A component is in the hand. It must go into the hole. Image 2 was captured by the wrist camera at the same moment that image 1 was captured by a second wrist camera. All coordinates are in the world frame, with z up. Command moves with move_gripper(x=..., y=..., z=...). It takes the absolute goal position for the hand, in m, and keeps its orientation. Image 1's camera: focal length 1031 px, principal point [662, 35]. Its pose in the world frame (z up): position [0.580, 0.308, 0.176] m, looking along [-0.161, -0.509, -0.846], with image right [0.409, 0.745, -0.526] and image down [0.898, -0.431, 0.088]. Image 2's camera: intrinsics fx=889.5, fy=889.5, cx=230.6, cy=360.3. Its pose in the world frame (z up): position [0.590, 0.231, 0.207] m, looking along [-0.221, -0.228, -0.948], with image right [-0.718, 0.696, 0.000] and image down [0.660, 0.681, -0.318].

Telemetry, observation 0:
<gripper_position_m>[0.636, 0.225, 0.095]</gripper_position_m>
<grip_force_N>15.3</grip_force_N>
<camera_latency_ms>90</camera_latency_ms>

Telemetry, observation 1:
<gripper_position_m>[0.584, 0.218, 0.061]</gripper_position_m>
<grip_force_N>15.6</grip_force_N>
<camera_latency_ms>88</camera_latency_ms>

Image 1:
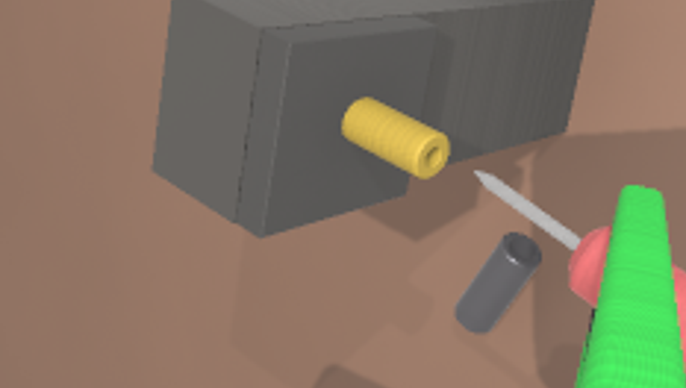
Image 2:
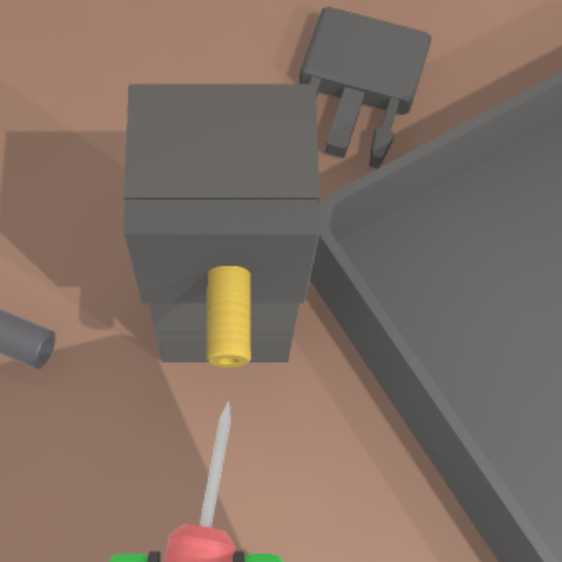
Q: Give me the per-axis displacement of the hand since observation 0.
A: [-0.052, -0.007, -0.034]
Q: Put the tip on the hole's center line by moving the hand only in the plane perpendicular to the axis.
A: move_gripper(x=0.584, y=0.218, z=0.063)
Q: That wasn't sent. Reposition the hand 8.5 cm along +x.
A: move_gripper(x=0.669, y=0.218, z=0.061)
